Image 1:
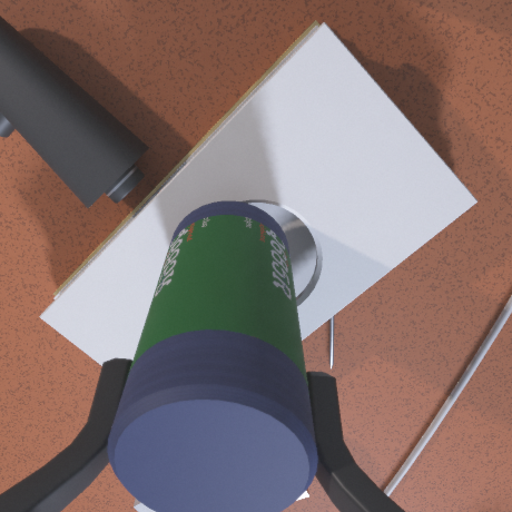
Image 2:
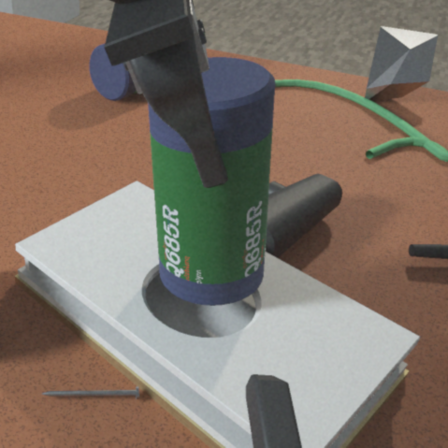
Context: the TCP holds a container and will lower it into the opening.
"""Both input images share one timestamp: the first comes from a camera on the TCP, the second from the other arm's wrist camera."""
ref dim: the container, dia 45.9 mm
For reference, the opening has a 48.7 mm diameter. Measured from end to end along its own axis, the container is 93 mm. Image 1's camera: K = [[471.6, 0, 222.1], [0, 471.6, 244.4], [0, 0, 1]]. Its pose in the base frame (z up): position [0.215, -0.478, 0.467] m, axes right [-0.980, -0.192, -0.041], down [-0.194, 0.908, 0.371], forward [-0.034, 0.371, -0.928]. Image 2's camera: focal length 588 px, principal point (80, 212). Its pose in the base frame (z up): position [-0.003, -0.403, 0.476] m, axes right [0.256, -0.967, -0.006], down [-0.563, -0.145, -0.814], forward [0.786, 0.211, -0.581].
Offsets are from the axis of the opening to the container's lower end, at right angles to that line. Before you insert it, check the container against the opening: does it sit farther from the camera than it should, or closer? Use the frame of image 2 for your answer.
Farther
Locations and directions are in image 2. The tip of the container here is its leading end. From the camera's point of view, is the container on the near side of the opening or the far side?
The far side.
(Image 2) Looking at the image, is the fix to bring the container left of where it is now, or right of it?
The fix is to bring it left.
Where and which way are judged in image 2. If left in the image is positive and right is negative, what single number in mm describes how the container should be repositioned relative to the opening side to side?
+3 mm
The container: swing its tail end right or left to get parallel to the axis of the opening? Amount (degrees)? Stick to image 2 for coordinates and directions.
7° right
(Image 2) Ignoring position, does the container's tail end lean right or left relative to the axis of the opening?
left
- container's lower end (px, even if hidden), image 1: (229, 253)
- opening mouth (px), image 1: (256, 262)
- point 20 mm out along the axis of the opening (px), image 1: (257, 285)
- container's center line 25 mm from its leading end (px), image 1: (226, 289)
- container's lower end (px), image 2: (210, 273)
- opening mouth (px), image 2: (200, 293)
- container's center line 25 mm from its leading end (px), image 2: (210, 229)
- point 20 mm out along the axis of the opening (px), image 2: (206, 258)
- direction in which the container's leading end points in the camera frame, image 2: [0.13, 0.82, 0.56]
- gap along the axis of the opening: 3 mm
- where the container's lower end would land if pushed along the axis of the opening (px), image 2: (209, 277)
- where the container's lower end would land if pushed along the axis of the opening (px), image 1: (229, 250)
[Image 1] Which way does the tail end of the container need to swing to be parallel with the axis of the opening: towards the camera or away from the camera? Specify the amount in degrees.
7° towards
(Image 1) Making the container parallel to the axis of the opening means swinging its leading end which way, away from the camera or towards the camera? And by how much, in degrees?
7° away
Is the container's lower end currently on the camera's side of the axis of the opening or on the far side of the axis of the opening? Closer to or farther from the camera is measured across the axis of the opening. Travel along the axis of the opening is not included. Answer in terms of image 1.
camera's side
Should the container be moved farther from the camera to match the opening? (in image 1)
Yes
